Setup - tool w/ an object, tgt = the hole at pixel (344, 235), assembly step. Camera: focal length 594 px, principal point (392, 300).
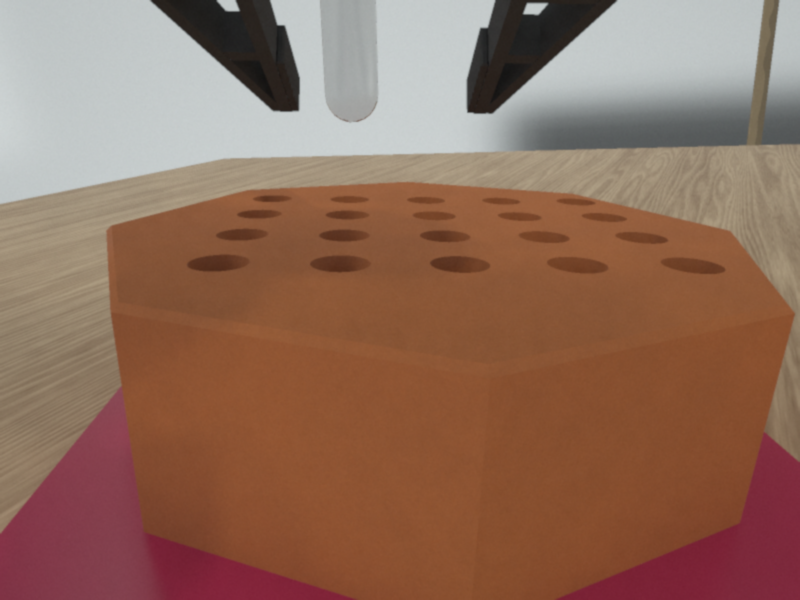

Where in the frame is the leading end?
(352, 121)

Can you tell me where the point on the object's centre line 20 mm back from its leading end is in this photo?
(348, 24)

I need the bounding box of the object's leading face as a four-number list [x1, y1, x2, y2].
[347, 121, 357, 122]

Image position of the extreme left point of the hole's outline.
(319, 235)

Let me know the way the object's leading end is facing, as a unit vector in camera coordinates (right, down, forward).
[0.02, 0.94, 0.33]

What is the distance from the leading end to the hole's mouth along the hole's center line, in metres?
0.029 m

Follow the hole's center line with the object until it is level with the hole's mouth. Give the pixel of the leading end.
(353, 245)

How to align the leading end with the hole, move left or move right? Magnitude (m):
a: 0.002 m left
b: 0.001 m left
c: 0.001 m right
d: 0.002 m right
a

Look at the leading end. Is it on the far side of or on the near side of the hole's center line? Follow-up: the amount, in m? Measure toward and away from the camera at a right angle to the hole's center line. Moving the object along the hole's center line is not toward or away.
Near side, 0.010 m

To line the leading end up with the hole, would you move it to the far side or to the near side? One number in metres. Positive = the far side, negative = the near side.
0.010
